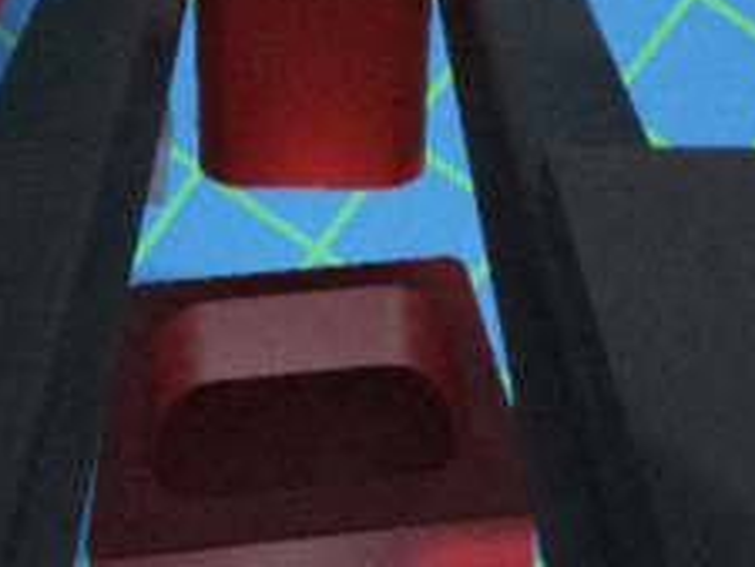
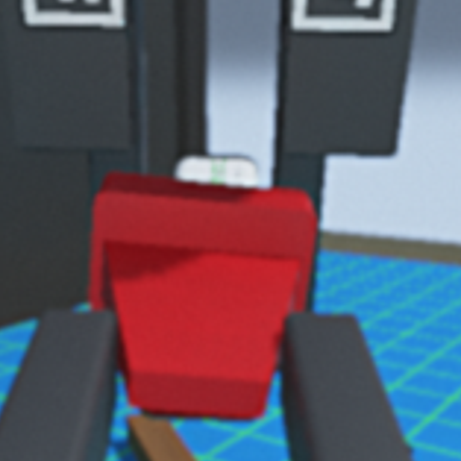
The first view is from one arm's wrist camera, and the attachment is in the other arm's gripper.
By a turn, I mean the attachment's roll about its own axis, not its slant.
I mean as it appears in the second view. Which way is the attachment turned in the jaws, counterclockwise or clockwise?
clockwise
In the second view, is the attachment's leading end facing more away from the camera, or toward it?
away
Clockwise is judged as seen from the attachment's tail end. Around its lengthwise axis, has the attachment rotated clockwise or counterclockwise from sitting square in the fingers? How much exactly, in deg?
clockwise, 5 degrees
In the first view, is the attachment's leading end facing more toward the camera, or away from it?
toward
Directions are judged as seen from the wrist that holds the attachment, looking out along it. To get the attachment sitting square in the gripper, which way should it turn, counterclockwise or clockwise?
counterclockwise
